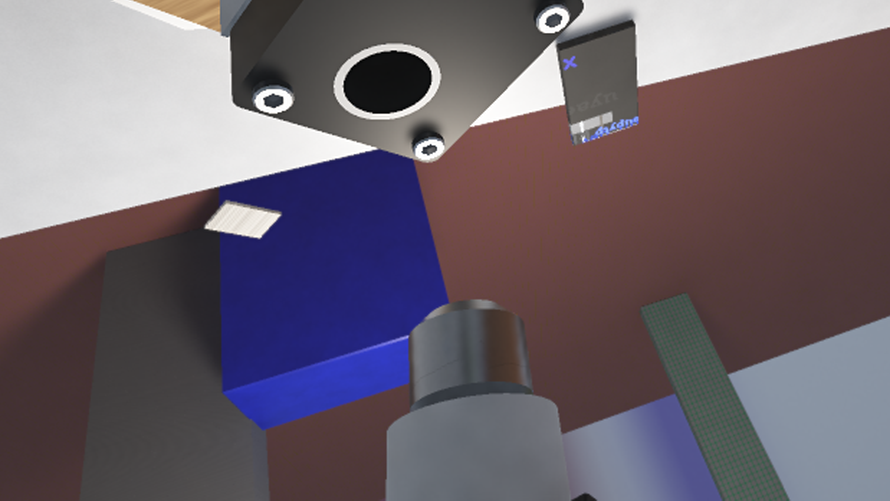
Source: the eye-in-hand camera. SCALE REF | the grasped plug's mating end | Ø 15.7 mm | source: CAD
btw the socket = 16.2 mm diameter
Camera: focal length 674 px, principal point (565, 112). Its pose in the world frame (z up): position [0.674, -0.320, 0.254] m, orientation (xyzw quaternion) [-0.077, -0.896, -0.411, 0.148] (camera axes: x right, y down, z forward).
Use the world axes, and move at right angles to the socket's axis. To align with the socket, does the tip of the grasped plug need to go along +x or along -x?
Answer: +x

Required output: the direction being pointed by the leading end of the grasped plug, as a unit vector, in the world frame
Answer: [-0.17, -0.02, -0.99]

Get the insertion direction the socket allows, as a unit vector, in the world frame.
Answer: [0.00, 0.00, -1.00]

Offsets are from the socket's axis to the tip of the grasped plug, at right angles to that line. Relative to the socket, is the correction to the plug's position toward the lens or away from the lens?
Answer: Away from the lens

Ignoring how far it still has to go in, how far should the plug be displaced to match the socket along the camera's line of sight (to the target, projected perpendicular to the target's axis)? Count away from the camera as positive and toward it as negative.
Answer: +2.2 mm

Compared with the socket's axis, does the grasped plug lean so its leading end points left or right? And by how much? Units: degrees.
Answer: right, 10 deg

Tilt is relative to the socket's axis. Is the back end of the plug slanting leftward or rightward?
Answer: It slants leftward.

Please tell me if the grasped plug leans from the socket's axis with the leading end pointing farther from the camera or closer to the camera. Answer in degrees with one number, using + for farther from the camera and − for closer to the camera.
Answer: -1

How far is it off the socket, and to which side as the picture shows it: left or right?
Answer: 2.8 mm to the right

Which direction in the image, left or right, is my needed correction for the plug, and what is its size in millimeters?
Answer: Left, 2.8 mm
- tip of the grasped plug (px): (466, 317)
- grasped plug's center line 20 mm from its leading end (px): (477, 476)
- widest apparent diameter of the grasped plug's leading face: 80 px
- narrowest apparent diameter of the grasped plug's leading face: 33 px
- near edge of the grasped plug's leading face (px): (462, 300)
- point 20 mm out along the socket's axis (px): (408, 165)
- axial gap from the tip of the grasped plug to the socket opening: 50.2 mm
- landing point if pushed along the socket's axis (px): (401, 71)
